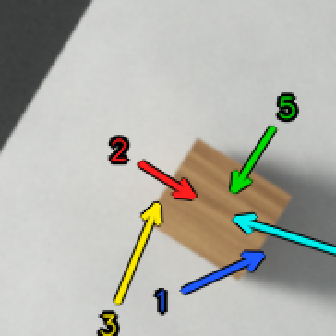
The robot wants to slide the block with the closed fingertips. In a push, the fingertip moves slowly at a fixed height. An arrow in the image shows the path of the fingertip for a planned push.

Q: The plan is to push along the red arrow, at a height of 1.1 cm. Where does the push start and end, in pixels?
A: From (141, 164) to (192, 195)

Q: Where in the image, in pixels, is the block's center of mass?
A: (218, 211)

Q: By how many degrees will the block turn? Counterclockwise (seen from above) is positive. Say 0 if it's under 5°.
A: 0
